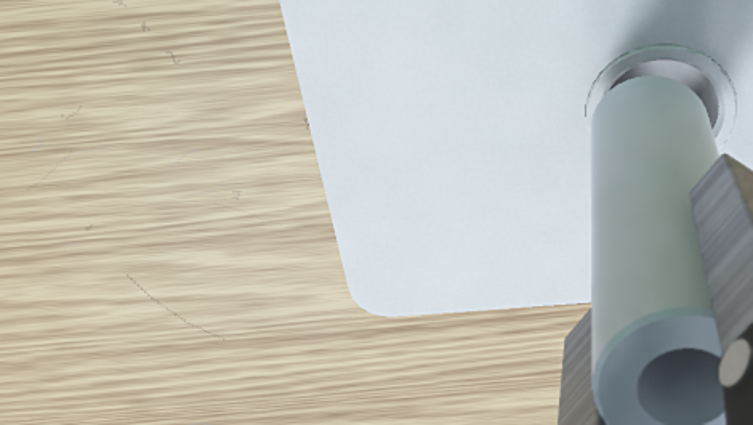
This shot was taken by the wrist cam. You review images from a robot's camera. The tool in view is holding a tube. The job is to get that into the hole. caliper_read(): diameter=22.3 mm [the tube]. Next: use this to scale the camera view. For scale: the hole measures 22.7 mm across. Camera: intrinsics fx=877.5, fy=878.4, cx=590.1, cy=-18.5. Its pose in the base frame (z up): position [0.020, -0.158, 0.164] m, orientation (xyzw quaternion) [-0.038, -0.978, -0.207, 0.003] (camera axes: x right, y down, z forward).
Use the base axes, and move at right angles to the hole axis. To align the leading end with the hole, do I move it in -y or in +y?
+y

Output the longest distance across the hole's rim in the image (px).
116 px

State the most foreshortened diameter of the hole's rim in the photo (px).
98 px

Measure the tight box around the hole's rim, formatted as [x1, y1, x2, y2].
[604, 62, 719, 161]

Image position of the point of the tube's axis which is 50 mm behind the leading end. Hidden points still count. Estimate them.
(675, 312)

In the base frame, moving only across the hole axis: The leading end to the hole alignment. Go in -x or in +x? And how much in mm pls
-x, 2.9 mm

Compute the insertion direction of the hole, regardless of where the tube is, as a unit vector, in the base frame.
[0.00, 0.00, -1.00]

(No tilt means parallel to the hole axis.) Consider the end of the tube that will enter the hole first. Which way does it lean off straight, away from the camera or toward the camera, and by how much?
Away from the camera, 5°

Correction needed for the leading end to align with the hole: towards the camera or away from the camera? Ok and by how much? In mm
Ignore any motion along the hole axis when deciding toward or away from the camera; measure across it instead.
away, 1.7 mm

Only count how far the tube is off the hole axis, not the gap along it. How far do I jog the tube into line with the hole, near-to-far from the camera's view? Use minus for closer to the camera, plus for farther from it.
+1.7 mm

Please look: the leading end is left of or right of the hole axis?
left

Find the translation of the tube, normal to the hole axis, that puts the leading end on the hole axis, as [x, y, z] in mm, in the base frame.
[-2.9, 1.4, 0.0]

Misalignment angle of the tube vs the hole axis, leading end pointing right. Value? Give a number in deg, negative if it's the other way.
0

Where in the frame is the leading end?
(649, 130)

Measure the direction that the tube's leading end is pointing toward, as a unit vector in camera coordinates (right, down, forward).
[0.00, -0.32, 0.95]

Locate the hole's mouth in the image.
(661, 113)

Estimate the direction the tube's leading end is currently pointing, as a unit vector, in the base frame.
[-0.01, 0.09, -1.00]

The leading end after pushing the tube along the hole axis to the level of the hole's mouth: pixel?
(646, 108)
